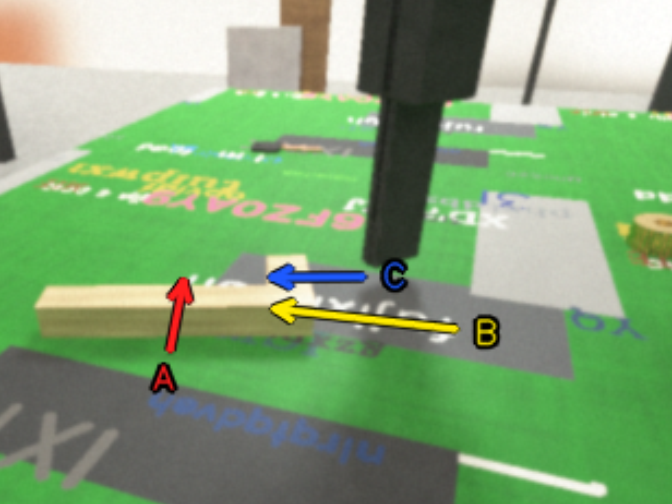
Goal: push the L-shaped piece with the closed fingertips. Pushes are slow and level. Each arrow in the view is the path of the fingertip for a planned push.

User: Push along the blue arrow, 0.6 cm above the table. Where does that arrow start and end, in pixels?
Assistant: From (362, 276) to (272, 277)

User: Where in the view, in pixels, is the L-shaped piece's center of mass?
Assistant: (201, 304)

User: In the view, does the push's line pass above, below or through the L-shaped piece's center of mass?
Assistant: Above it

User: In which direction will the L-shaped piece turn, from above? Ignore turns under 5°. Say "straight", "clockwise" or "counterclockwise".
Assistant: counterclockwise
